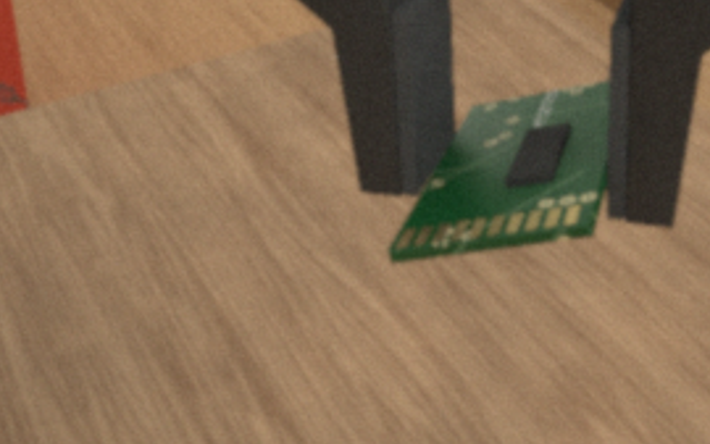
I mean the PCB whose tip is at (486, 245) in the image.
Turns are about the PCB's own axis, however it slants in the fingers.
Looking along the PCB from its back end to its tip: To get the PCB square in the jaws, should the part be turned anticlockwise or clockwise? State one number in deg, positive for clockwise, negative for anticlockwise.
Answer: -16
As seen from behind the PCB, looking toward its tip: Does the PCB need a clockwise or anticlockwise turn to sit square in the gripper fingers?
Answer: Anticlockwise
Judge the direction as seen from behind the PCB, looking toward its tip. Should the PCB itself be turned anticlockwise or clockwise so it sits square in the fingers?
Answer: Anticlockwise
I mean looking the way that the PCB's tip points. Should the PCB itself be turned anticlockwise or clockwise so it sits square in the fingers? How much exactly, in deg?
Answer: 16 degrees anticlockwise
